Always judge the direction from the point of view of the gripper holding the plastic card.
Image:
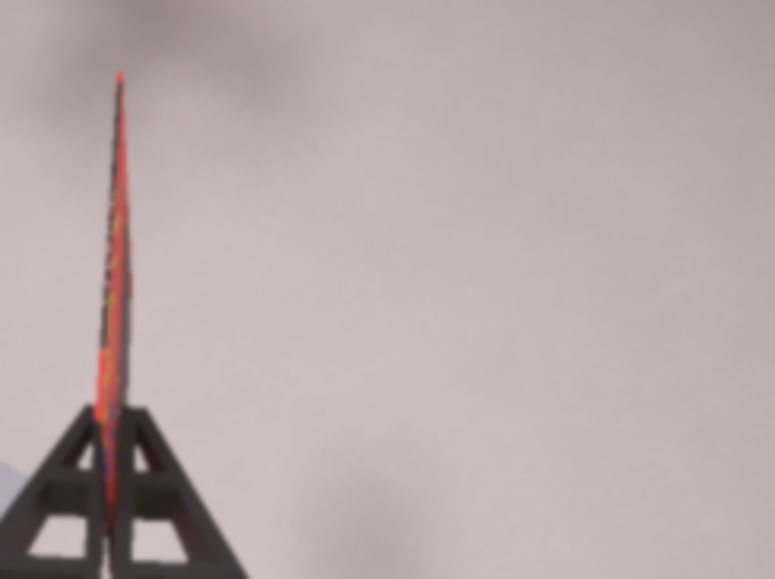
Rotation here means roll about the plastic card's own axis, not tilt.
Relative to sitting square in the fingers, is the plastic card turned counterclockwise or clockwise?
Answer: counterclockwise
